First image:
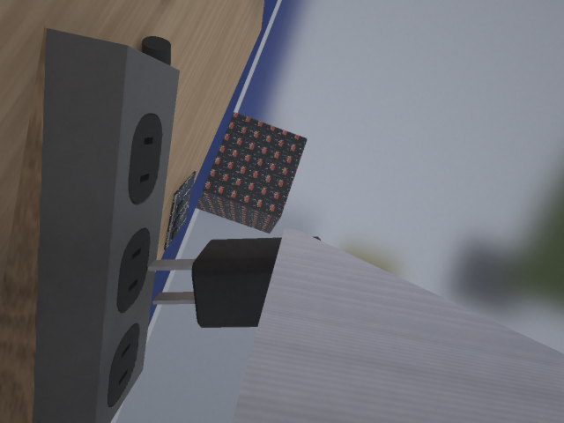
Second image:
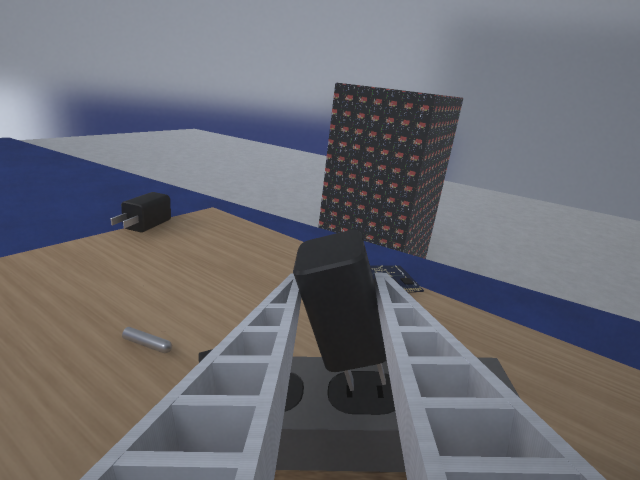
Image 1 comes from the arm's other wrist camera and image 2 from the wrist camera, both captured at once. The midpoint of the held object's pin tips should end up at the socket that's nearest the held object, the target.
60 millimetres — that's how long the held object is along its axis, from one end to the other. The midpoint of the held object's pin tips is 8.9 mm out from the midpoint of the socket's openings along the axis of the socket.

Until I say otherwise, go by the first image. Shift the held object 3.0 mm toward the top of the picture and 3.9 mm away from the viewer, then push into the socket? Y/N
No. Tilt the held object's back end 12° toward the bottom of the picture and 7° away from the viewer, pivoting on its tip. Then make that move, and guide it straight in.
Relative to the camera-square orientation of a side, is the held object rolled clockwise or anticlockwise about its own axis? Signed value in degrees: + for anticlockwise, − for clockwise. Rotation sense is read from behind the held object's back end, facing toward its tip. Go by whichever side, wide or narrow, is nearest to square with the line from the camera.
25
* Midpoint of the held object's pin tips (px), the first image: (153, 282)
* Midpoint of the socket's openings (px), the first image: (134, 269)
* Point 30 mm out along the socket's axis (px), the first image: (215, 285)
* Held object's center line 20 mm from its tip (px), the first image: (209, 280)
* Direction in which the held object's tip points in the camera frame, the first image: [-1.00, 0.03, 0.05]
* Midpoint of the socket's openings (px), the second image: (364, 391)
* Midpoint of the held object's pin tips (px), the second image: (367, 382)
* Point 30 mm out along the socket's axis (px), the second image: (366, 330)
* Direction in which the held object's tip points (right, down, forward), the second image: [0.27, 0.89, 0.36]
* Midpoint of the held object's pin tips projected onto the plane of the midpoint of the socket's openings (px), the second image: (367, 400)
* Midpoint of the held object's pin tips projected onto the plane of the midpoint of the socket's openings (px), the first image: (128, 277)
